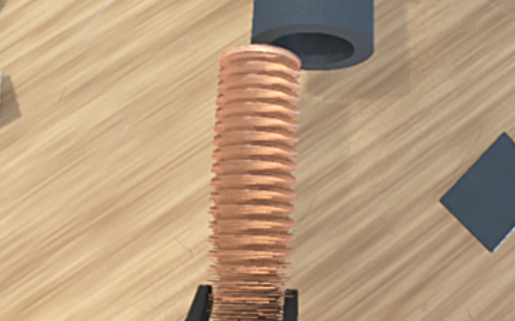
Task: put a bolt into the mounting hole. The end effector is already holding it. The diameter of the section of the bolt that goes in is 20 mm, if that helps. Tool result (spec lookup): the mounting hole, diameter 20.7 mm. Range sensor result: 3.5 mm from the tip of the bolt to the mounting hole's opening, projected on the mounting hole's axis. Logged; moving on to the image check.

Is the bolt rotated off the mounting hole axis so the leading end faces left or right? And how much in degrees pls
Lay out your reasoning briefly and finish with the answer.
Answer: Leading end at [260, 58]
50 mm back along its center line: [249, 273]
If it were straight, that would be at [249, 273]
The difference has a component of 0.0 px right
At about 4.58 px/mm, that's 0.0 / 4.58 = 0.0 mm
Its back end leans asin(0.0 / 50) = 0° that way
Final answer: 0 degrees
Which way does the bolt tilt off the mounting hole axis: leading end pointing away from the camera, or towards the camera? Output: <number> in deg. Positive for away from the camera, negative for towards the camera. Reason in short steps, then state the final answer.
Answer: If it were straight, the bolt would be seen about 69° from end-on
It's seen about 69° from end-on
Its back end leans 69 - 69 = 0°
Final answer: 0
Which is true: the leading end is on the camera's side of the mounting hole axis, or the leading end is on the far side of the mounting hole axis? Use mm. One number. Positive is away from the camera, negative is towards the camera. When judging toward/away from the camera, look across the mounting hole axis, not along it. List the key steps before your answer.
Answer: Leading end at [260, 58], mounting hole at [312, 49]
Gap along the axis ≈ 3.5 mm
Pushed straight in, it lands at [261, 45]
Its miss has a component of 1.7 px towards the camera
Scale that way ≈ 1.57 px/mm
Offset = 1.7 / 1.57 = 1.1 mm
Final answer: -1.1
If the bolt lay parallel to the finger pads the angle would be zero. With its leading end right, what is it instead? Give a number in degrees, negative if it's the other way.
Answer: 0
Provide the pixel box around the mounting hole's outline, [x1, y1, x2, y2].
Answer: [269, 32, 354, 64]
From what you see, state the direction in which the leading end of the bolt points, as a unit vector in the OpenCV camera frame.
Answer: [0.01, -0.94, 0.35]
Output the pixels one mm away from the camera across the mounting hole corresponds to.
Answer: 1.6
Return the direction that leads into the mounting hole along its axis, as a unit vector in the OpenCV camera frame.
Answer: [0.01, -0.94, 0.35]
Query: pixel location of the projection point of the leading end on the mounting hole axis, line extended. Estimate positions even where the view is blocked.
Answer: [311, 63]
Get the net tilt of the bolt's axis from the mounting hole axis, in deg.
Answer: 0
